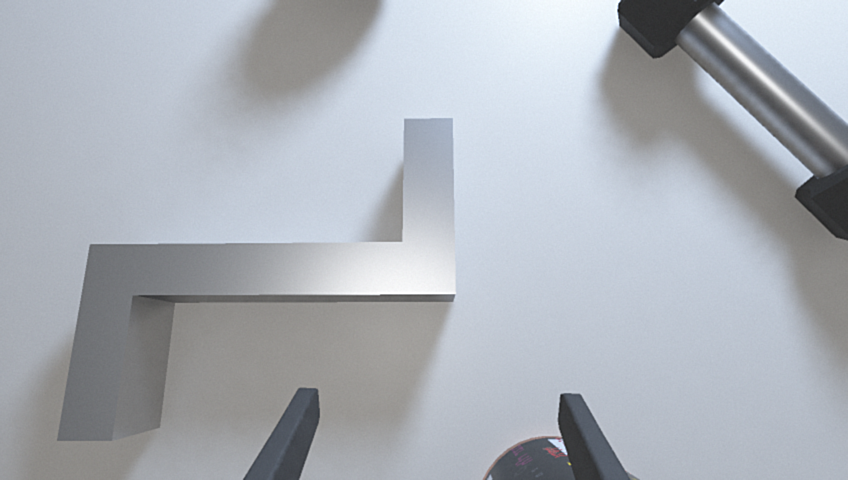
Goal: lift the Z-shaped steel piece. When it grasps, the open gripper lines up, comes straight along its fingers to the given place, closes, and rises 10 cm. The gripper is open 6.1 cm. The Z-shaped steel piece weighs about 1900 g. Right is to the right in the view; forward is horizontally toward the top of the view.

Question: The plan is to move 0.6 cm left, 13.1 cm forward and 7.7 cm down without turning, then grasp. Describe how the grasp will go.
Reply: The fingers miss it, and close on air.

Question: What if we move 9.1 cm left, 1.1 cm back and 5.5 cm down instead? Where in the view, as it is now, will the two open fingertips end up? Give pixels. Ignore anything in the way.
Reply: [111, 416] and [274, 420]

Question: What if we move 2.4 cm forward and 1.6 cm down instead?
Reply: [336, 313] and [540, 316]
